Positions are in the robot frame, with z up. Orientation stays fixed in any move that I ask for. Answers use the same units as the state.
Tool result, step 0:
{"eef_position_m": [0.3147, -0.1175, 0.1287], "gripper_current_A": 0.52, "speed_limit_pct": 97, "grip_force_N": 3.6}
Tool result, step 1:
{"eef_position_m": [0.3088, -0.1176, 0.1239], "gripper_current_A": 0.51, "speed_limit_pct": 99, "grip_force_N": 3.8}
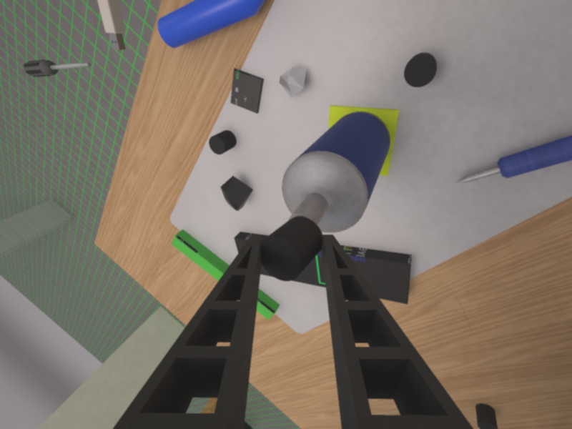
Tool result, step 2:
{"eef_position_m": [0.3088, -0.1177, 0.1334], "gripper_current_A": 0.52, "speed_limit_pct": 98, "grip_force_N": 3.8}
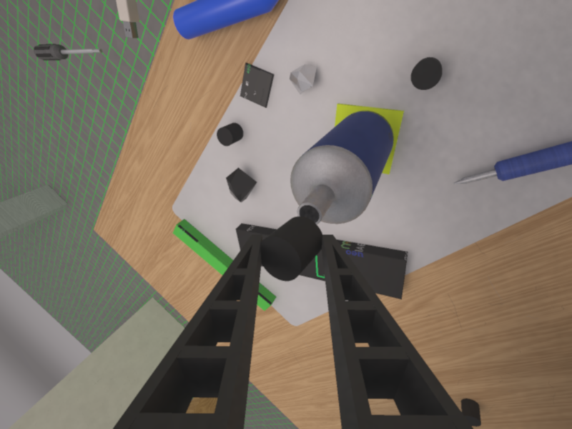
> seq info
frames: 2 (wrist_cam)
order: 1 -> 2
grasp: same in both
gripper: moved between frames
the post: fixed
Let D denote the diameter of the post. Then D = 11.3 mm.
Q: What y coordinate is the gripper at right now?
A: -0.1177
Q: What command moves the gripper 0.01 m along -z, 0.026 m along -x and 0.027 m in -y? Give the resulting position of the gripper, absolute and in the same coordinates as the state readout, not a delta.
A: [0.2828, -0.1447, 0.1234]
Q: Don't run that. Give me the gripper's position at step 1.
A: [0.3088, -0.1176, 0.1239]
